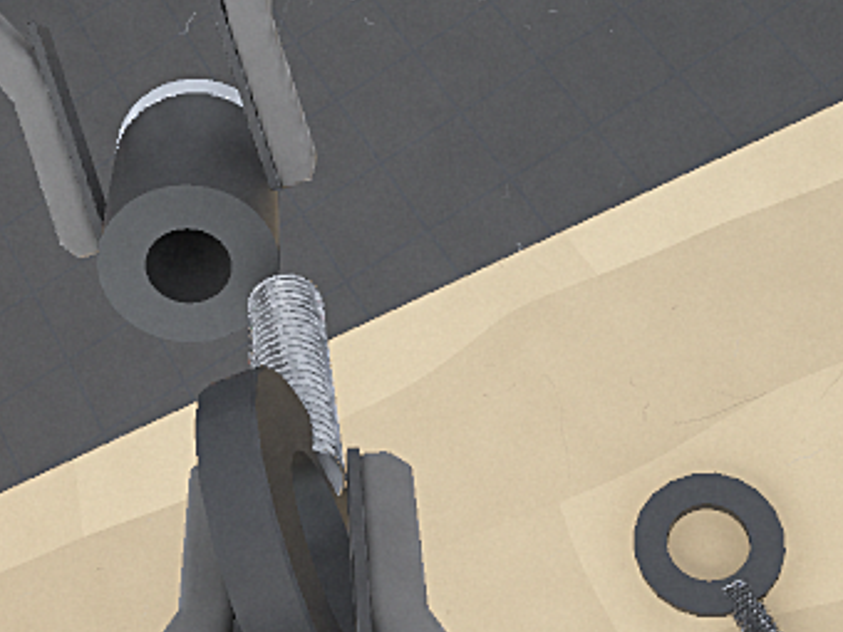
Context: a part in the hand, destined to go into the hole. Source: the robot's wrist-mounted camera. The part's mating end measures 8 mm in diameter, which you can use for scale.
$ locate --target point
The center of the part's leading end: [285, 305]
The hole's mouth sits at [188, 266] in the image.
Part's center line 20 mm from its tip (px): [294, 417]
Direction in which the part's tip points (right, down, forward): [-0.02, -0.55, 0.83]
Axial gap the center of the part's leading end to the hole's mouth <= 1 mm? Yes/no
Yes
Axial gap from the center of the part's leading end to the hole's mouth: 0.3 mm
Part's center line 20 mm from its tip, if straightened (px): [288, 423]
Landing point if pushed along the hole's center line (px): [285, 303]
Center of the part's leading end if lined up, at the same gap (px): [188, 268]
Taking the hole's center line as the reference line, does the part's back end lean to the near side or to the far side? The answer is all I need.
Near side
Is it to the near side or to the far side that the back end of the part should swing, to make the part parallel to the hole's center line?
Far side
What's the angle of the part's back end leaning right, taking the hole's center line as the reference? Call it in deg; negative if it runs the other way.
2
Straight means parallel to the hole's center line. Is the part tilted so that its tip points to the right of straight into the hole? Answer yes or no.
no
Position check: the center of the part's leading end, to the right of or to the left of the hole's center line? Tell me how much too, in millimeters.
10.0 mm right
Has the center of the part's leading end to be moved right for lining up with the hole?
No
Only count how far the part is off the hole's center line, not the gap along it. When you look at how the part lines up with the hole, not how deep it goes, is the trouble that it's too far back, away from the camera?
Yes
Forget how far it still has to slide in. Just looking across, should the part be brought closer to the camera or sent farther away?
closer
